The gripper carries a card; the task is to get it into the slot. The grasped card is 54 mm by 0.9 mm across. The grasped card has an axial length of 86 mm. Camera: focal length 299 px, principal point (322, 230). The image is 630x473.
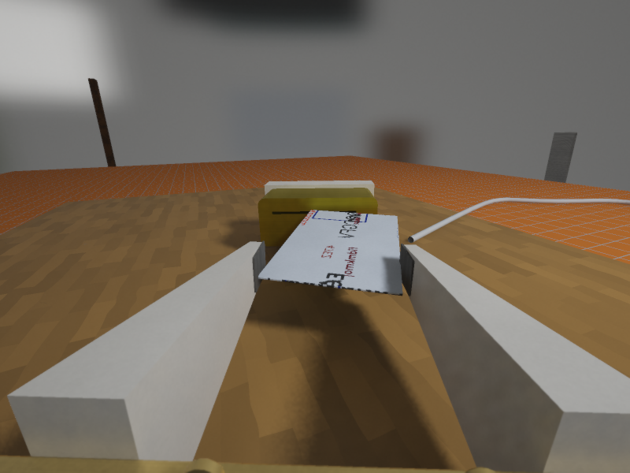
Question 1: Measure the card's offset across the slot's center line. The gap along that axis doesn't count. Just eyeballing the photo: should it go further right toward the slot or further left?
It should go further left.
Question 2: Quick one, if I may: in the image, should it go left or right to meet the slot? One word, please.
left
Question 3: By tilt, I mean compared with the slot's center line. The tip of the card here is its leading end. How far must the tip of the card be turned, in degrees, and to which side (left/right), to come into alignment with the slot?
11 degrees, left
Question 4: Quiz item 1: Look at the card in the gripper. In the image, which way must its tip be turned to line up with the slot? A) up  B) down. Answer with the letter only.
B
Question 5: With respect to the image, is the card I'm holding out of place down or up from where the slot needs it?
up
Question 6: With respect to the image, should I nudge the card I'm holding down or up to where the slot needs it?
down
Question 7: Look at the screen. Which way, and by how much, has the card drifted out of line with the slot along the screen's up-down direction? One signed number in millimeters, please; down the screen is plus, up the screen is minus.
-2 mm
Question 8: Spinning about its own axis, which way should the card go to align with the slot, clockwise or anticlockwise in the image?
It should go anticlockwise.
